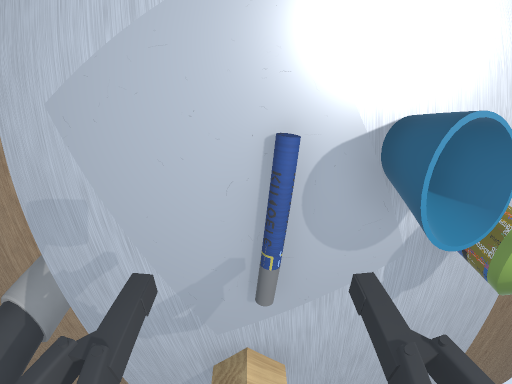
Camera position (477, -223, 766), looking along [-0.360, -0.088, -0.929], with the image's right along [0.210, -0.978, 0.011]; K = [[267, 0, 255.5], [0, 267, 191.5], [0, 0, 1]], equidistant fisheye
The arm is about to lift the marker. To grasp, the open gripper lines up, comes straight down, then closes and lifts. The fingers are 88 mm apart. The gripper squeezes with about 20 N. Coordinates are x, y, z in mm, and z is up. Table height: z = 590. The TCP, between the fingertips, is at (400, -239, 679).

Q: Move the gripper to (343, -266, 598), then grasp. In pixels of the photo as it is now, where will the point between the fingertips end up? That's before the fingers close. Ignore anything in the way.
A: (271, 275)

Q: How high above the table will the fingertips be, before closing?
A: 8 mm

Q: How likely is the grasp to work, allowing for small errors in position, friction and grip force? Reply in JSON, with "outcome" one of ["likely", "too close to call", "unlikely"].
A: {"outcome": "likely"}

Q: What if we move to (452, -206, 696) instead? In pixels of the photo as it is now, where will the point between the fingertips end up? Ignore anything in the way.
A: (176, 171)

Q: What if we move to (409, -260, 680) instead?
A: (304, 280)
